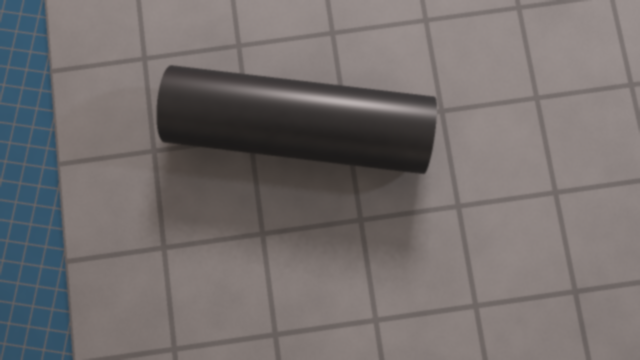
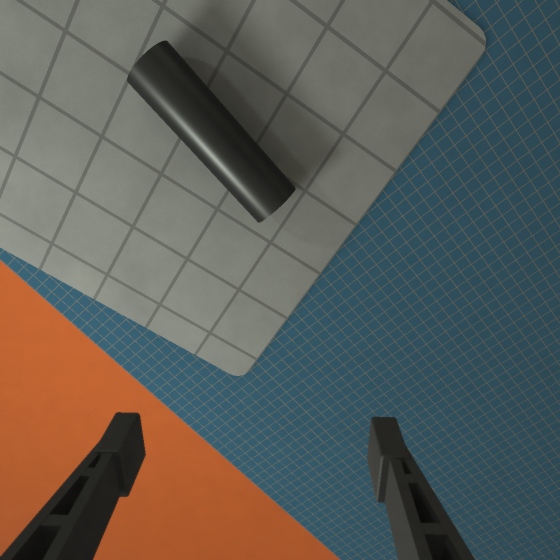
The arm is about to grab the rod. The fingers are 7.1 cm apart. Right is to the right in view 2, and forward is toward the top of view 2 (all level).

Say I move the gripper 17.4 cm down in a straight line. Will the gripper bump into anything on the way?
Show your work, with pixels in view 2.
Path of the gripper's tip: (255, 436) to (274, 258)
Height above the table: 20.5 cm to 3.2 cm
Nothing is in the way.
Answer: No
